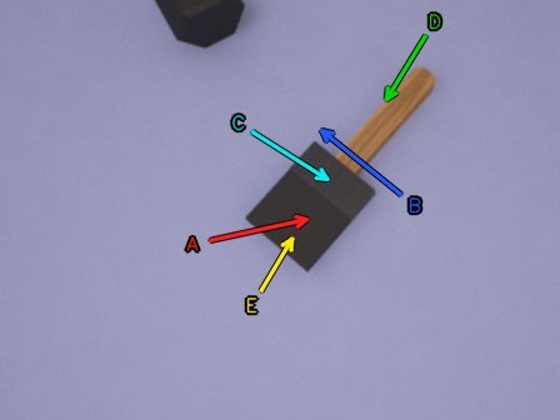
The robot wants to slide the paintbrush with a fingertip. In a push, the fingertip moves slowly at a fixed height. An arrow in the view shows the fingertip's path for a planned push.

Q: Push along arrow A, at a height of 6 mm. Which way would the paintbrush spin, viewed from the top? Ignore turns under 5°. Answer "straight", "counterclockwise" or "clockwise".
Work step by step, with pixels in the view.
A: The push goes from (210, 240) to (306, 219).
In the view, it goes mostly right.
The center of mass is at (338, 175).
The push's line passes below the center of mass.
Pushing right, below the center of mass, turns it counterclockwise.
Answer: counterclockwise
